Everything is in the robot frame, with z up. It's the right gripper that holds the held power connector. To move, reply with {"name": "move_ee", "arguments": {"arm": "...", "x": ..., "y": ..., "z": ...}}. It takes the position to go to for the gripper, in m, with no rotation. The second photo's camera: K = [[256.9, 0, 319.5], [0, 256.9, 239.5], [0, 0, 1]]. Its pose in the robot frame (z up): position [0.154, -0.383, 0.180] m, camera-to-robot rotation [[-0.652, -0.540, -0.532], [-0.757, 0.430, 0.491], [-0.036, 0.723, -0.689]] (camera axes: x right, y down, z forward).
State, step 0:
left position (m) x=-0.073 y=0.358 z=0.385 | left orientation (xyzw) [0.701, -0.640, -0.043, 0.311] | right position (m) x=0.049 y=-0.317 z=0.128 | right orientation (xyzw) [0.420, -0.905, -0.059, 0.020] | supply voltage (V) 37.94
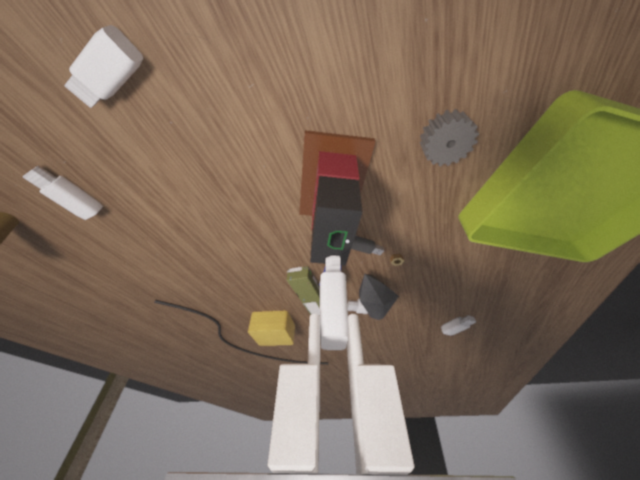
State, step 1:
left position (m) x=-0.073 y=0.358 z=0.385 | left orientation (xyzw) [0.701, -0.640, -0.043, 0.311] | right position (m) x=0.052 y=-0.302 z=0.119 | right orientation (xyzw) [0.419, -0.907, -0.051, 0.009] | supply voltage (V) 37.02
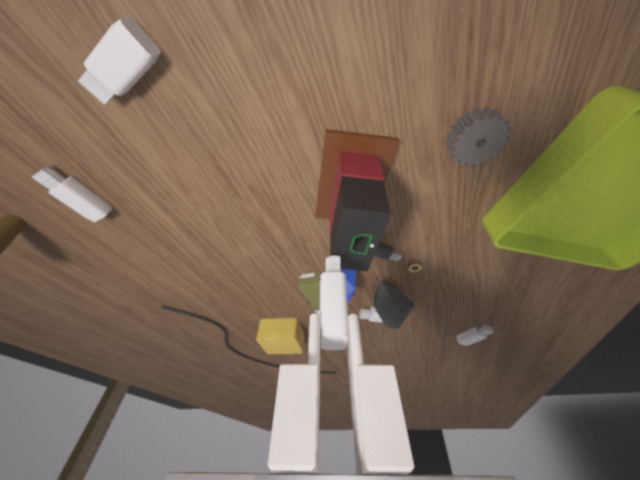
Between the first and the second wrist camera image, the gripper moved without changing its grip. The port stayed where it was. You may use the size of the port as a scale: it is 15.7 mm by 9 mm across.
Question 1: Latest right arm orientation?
[0.419, -0.907, -0.051, 0.009]

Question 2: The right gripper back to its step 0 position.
{"name": "move_ee", "arguments": {"arm": "right", "x": 0.049, "y": -0.317, "z": 0.128}}
